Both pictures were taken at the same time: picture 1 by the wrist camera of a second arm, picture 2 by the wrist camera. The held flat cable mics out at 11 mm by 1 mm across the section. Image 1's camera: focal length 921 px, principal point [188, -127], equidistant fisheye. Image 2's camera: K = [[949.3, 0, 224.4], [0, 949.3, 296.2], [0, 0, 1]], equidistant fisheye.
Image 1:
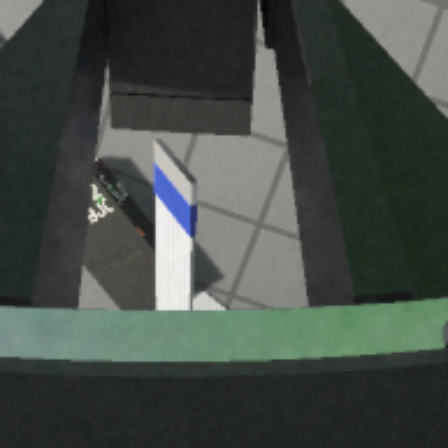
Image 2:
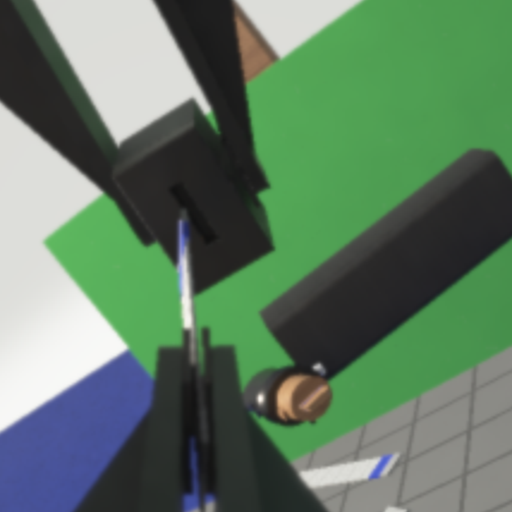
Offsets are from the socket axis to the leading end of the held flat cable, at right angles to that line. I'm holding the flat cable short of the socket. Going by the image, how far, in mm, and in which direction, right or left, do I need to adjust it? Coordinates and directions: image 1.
2.0 mm, right
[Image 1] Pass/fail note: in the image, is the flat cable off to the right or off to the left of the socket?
Off to the left
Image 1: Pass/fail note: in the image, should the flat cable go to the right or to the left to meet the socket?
To the right
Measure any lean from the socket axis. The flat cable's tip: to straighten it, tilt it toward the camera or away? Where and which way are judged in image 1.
Away, by 7°.
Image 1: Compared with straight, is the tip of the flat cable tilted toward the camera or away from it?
The tip is tilted 7° toward the camera.
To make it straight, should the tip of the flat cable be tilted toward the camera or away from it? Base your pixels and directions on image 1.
The tip should be tilted 7° away from the camera.
